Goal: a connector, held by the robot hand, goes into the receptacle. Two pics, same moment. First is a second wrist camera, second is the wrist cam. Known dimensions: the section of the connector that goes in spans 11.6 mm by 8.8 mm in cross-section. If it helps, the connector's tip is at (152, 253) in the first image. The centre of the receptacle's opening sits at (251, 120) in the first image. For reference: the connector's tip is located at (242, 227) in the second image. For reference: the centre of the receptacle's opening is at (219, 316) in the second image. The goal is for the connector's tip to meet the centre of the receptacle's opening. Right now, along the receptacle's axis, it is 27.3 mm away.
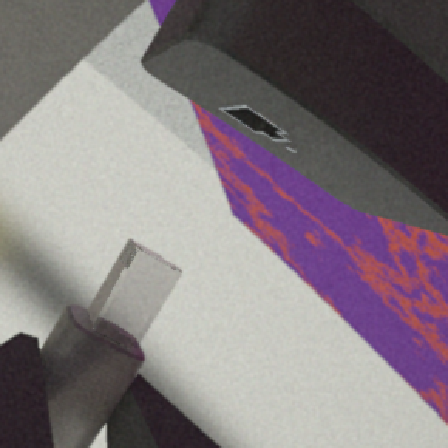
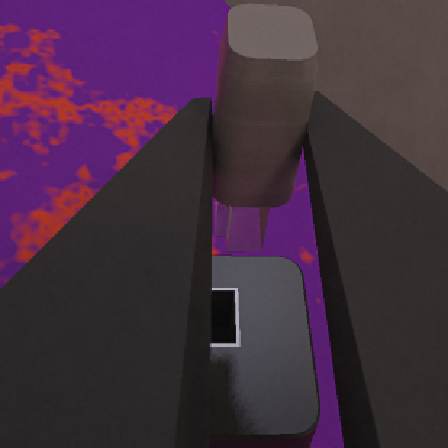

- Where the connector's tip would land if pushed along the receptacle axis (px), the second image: (231, 305)
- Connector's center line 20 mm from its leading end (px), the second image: (253, 155)
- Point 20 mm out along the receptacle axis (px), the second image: (226, 260)
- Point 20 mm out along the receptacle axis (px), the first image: (191, 225)
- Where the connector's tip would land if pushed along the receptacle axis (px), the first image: (234, 112)
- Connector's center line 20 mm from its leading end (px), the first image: (91, 353)

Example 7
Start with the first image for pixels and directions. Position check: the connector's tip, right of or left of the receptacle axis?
Left

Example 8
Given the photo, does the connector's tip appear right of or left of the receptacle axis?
Left
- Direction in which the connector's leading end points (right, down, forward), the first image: [0.50, -0.86, -0.11]

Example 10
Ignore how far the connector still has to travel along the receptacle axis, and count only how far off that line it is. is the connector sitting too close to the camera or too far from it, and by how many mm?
too far from the camera, 1.6 mm

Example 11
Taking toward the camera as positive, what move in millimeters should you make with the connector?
1.6 mm
